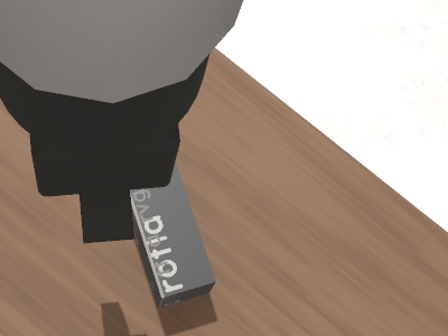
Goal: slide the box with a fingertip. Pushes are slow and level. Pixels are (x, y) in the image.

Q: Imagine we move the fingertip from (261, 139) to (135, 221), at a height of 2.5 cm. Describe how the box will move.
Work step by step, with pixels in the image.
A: In the image, it goes mostly left.
The center of mass is at (166, 236). Projected to the push's height, it's at (168, 232).
The push's line passes above the center of mass.
Pushing left, above the center of mass, turns it counterclockwise.
Answer: It slides, and turns counterclockwise by about 45° (seen from above).
